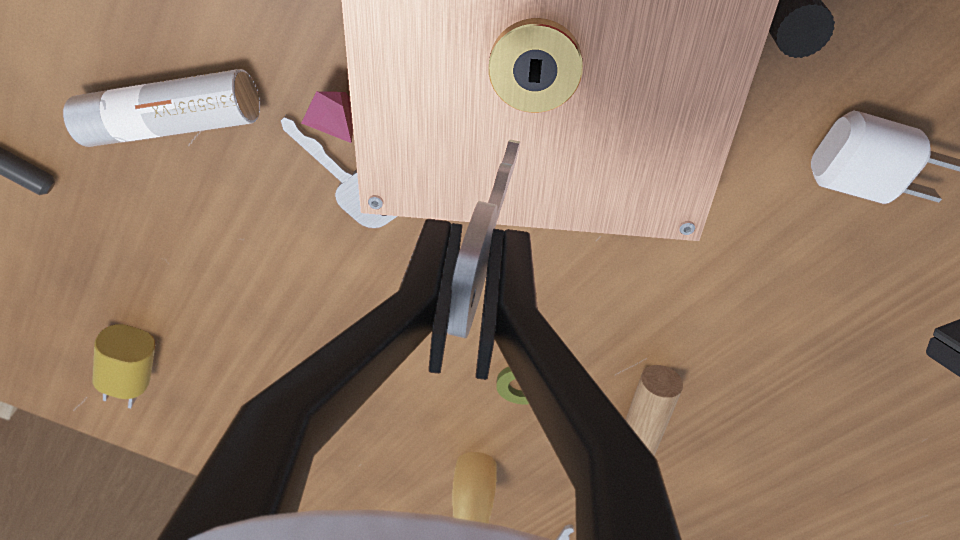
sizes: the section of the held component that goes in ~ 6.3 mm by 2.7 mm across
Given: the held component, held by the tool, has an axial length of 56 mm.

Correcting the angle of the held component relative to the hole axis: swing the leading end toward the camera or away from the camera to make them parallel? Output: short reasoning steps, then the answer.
If it were straight, the held component would be seen about 31° from end-on
It's seen about 36° from end-on
Its back end leans 36 - 31 = 5° away from the camera, so its leading end points toward the camera
Final answer: away
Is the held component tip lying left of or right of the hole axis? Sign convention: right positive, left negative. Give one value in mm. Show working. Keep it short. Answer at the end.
Leading end at [514, 143], hole at [535, 70]
Gap along the axis ≈ 33.1 mm
Pushed straight in, it lands at [519, 82]
Its miss has a component of 15.0 px left
Scale that way ≈ 3.59 px/mm
Offset = 15.0 / 3.59 = 4.2 mm
Final answer: -4.2
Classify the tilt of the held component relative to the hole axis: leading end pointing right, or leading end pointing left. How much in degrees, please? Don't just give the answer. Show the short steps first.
Leading end at [514, 143]
50 mm back along its center line: [466, 290]
If it were straight, that would be at [503, 280]
The difference has a component of 37.8 px left
At about 5.19 px/mm, that's 37.8 / 5.19 = 7.3 mm
Its back end leans asin(7.3 / 50) = 8° that way, so its leading end points right
Final answer: right, 8°
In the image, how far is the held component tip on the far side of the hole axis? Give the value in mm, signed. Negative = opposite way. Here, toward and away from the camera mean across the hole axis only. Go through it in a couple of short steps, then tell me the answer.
Leading end at [514, 143], hole at [535, 70]
Gap along the axis ≈ 33.1 mm
Pushed straight in, it lands at [519, 82]
Its miss has a component of 12.1 px away from the camera
Scale that way ≈ 3.37 px/mm
Offset = 12.1 / 3.37 = 3.6 mm
Final answer: +3.6
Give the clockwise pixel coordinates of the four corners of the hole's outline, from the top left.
[530, 58], [542, 59], [539, 82], [528, 82]
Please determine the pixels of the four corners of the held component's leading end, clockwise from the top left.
[509, 139], [520, 141], [519, 147], [508, 145]
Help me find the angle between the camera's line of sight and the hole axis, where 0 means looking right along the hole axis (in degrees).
25°
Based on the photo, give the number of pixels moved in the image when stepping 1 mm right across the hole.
3.6
